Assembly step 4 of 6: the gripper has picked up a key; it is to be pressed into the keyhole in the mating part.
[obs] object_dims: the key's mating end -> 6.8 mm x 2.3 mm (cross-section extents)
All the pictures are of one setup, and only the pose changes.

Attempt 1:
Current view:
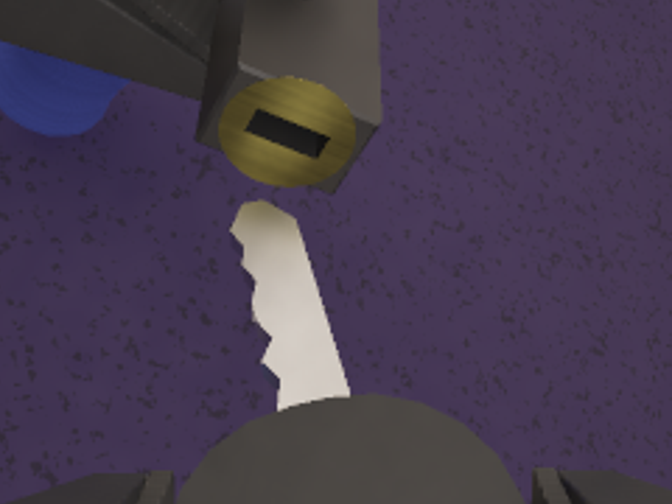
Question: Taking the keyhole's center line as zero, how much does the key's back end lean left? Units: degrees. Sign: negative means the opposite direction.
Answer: -16
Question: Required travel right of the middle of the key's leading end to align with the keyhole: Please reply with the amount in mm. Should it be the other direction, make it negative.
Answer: 2.6
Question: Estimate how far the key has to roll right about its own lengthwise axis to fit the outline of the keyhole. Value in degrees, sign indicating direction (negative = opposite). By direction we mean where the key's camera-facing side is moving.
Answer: 27
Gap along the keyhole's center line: 3.0 mm

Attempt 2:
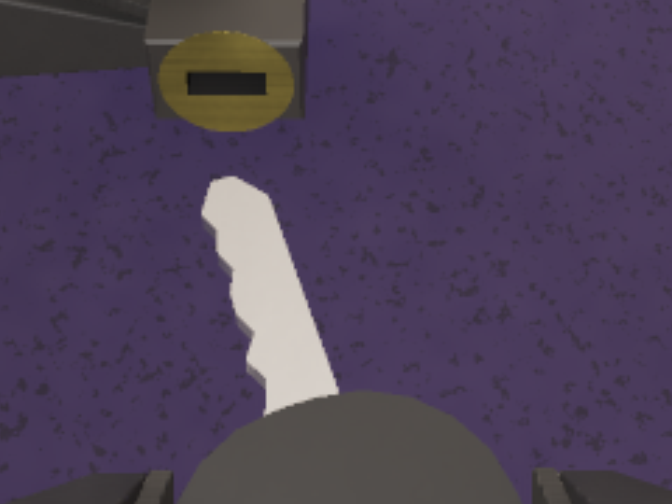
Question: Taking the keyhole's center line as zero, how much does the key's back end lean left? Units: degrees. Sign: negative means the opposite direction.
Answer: -20
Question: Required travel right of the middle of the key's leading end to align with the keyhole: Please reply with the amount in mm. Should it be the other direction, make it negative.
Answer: -0.7
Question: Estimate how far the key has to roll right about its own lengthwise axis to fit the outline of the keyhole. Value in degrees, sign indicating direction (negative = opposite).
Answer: 1
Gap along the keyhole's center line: 10.1 mm

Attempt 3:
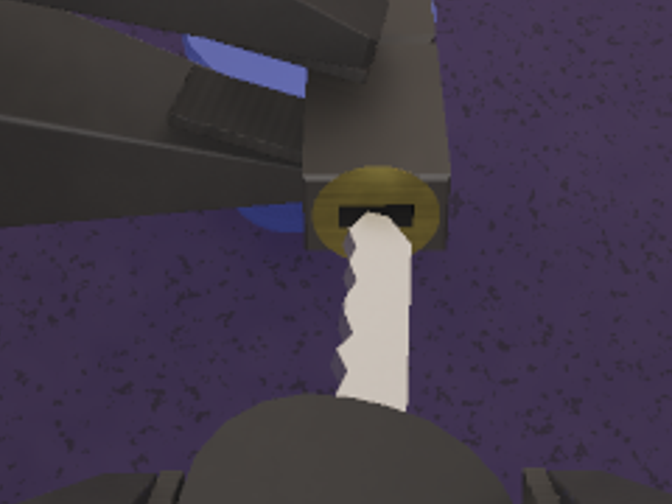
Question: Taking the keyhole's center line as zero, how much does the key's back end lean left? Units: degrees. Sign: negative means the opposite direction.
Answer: 4
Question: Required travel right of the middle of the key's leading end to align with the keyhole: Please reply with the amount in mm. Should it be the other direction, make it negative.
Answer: 0.1
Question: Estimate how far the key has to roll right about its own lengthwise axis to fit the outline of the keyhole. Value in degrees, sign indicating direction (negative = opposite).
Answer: -16
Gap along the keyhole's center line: 2.7 mm

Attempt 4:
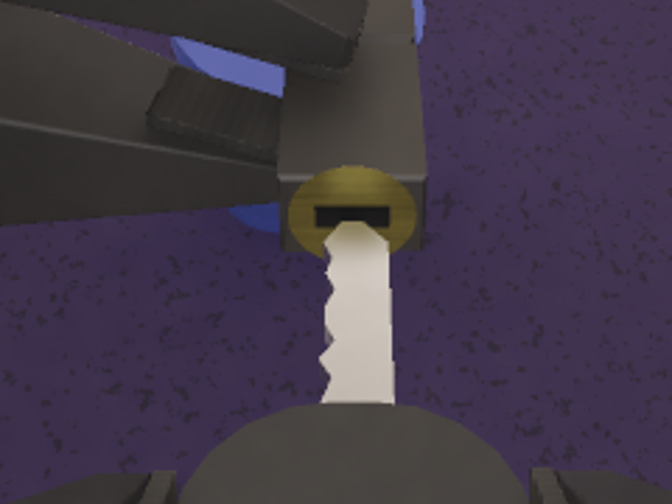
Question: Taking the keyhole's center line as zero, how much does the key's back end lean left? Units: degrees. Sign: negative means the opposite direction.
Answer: 0
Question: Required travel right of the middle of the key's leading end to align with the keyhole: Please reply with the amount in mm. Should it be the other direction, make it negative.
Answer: 0.0
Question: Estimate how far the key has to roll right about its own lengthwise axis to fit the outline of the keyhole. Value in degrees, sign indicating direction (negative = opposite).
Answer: 0
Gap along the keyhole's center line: 2.0 mm
